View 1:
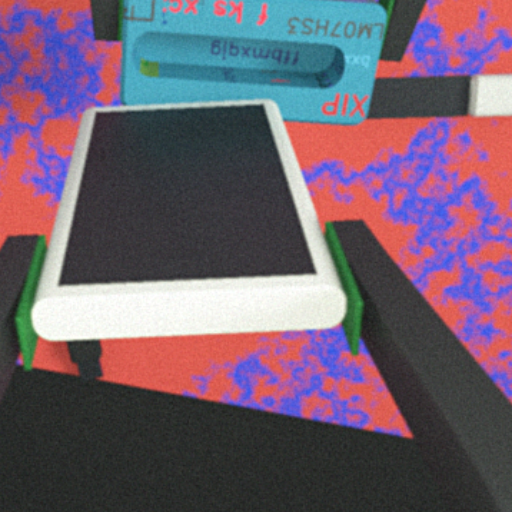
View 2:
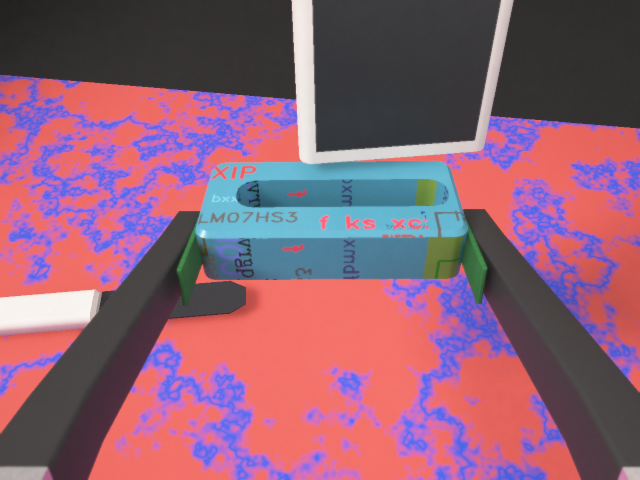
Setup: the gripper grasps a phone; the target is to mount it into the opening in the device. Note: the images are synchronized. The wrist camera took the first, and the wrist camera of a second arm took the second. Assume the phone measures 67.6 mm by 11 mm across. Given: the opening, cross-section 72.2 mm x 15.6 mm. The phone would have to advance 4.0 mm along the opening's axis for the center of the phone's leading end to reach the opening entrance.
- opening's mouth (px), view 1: (239, 60)
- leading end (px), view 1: (180, 118)
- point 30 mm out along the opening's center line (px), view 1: (247, 89)
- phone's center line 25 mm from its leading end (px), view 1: (181, 145)
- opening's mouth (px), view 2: (342, 192)
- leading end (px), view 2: (392, 150)
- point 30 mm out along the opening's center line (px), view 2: (342, 113)
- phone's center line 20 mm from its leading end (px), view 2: (396, 99)
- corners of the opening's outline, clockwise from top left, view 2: (239, 180), (444, 178), (451, 205), (233, 207)
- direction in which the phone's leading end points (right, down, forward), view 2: [0.02, 0.76, 0.65]
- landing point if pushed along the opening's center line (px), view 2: (391, 159)
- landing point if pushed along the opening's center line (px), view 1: (179, 114)

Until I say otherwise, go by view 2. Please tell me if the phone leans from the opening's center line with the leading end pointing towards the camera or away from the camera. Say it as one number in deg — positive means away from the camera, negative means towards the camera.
0

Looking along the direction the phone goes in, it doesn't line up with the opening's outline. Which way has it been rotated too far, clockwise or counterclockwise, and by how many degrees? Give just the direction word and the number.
counterclockwise 7

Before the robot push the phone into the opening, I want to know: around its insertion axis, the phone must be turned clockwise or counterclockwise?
Clockwise

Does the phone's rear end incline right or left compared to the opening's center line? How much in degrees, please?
0°

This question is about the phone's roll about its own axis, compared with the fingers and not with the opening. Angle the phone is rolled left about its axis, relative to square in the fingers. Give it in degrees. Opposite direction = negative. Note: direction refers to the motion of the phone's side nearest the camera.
0

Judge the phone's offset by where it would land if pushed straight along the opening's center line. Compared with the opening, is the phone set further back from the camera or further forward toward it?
Further back

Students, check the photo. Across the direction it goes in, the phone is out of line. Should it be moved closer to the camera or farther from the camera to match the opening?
Closer

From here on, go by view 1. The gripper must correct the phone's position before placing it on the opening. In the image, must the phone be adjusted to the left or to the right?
To the right

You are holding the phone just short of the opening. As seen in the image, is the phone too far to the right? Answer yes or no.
No
